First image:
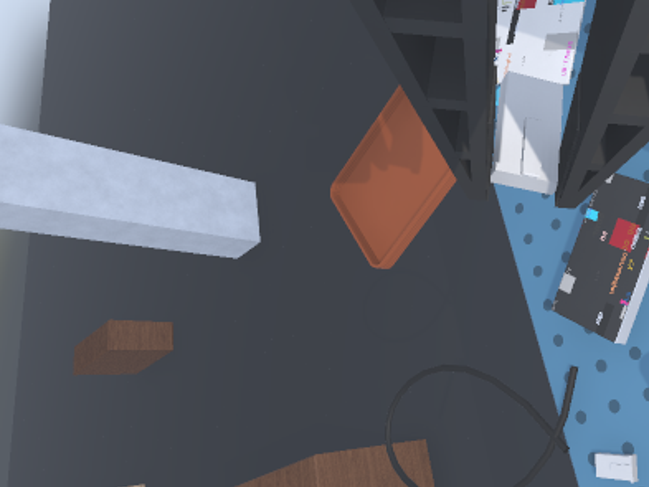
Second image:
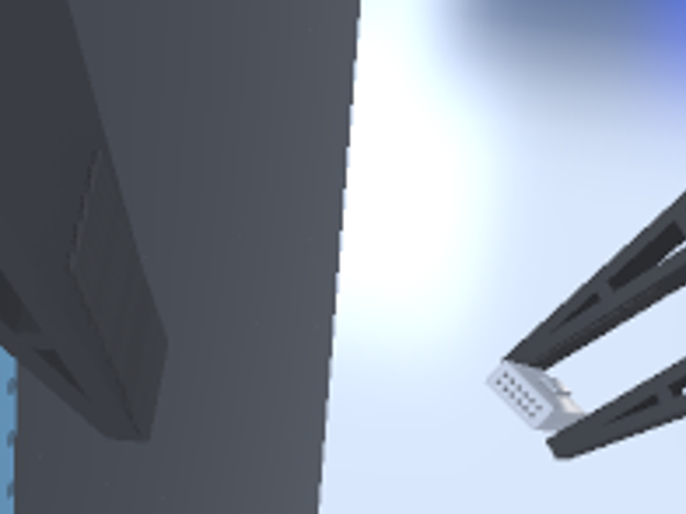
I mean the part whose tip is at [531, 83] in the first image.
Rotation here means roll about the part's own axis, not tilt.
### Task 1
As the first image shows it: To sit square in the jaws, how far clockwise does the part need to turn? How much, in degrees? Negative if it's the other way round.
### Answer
-15.9
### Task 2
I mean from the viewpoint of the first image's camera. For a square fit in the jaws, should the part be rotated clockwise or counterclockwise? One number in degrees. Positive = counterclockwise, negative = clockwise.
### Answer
15.9
